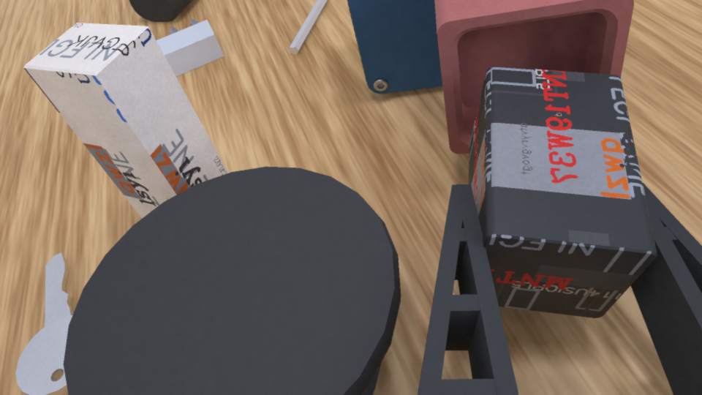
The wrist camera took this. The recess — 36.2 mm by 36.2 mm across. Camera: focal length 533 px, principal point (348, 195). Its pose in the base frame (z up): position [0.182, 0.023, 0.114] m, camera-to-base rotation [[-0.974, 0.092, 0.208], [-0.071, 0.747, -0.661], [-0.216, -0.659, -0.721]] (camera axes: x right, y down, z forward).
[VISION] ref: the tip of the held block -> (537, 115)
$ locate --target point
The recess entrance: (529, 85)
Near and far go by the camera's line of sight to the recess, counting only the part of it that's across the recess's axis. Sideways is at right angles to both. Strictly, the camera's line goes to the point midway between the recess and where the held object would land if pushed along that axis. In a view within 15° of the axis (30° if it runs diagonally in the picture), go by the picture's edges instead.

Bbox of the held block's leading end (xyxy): [469, 66, 621, 158]
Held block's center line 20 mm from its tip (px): (542, 174)
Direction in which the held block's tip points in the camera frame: [0.15, -0.81, 0.57]
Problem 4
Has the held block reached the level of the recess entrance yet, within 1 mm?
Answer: No
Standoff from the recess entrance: 6.1 mm
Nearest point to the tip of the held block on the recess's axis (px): (533, 99)
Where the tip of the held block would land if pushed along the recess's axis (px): (534, 101)
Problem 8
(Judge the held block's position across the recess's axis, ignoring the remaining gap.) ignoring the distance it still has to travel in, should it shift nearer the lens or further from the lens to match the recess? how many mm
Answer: nearer the lens, 5.7 mm
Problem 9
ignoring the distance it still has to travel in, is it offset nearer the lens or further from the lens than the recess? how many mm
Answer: further from the lens, 5.7 mm
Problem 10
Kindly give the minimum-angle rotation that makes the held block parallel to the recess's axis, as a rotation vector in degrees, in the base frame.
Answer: [5, 0, 6]
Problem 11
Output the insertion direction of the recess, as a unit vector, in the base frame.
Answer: [0.00, -1.00, 0.00]
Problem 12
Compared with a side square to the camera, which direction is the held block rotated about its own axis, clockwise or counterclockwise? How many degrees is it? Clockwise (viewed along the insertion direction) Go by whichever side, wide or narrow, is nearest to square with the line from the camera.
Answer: Clockwise, 17°
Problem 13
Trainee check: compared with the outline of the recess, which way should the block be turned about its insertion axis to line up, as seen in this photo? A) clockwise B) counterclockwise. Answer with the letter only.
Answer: B
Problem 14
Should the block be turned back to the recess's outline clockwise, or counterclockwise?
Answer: counterclockwise
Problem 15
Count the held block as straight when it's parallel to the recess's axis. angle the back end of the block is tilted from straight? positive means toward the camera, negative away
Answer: -4°
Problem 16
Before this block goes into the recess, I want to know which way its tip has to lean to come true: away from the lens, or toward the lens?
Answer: Away from the lens
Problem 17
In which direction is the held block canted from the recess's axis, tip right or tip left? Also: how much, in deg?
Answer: Right, 7°
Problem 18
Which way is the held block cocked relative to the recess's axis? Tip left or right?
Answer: Right
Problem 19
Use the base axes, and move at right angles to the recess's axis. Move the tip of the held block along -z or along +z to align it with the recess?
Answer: +z
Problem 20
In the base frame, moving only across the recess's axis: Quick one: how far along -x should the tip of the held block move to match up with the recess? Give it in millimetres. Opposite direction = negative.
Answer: -1.4
